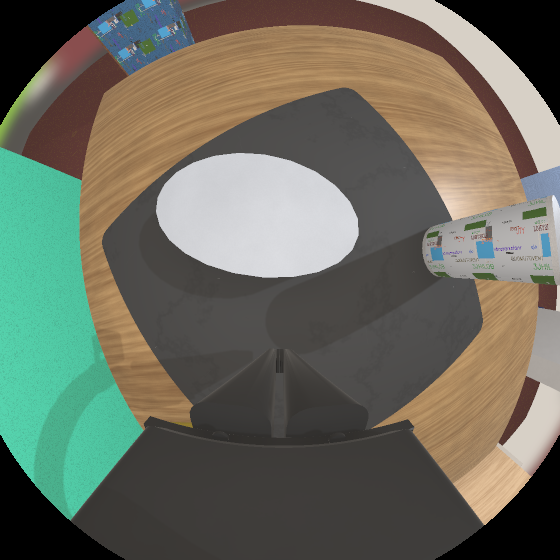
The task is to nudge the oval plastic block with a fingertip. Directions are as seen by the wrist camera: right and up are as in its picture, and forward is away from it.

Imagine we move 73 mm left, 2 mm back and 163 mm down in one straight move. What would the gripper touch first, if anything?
Nothing

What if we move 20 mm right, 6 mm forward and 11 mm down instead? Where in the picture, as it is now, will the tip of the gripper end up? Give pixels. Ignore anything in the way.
(306, 363)

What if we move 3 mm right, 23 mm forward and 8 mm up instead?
(283, 334)

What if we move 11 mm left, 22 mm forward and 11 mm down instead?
(266, 357)
